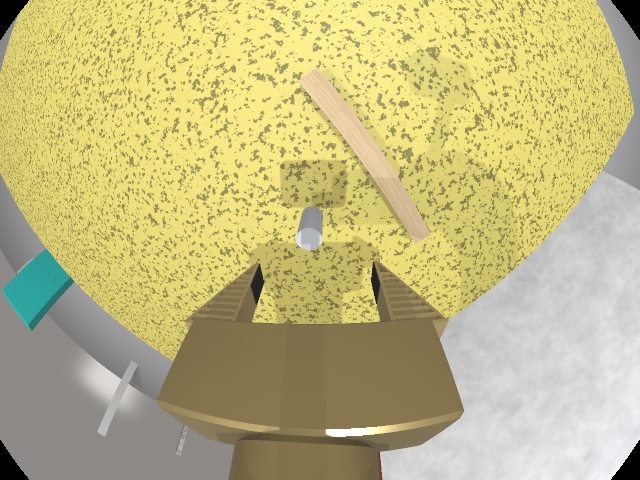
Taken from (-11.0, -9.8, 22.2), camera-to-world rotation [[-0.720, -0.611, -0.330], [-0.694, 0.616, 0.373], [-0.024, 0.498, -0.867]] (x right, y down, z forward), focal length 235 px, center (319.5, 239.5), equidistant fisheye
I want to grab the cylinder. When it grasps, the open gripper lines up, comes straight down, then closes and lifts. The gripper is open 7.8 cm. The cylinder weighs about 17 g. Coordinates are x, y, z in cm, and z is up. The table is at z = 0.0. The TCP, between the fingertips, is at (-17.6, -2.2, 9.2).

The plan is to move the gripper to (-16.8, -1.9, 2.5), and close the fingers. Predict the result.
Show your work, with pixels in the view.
Open fingertips: (270, 226) and (352, 224)
Their height above the table: 2.5 cm
Way in: clear.
The fingers overlap it by 2.4 cm from their tips.
Width at the pads: 2.1 cm
Once gripped, the pads press on it head-on.
Weight: about 17 g
Center of mass: (310, 226), 0.3 cm horizontally from the middle of where it's gripped
The pads can hold that.
Answer: It's held firmly, and lifts cleanly.
